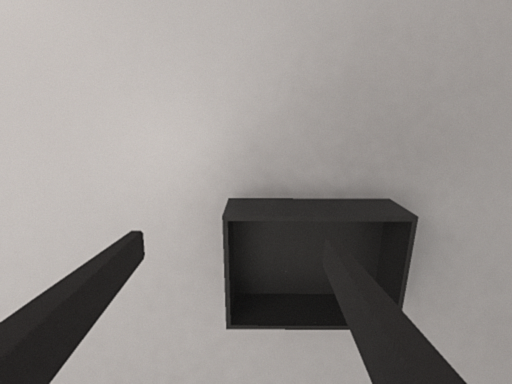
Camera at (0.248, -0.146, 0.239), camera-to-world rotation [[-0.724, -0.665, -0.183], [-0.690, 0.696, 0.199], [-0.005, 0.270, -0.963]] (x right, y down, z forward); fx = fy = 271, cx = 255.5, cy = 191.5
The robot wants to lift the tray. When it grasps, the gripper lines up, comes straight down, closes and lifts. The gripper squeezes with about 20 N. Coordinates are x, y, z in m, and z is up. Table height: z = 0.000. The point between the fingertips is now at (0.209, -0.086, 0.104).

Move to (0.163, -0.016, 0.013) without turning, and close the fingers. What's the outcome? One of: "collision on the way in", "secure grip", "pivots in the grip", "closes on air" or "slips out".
secure grip

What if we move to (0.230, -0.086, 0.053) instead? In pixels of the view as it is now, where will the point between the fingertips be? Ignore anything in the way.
(218, 195)

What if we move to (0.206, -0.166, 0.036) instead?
(316, 135)

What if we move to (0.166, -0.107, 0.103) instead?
(314, 269)

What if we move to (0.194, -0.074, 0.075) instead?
(241, 253)

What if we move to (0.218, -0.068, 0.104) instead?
(199, 258)

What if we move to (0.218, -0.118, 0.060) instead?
(260, 177)

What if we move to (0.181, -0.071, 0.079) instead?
(251, 271)
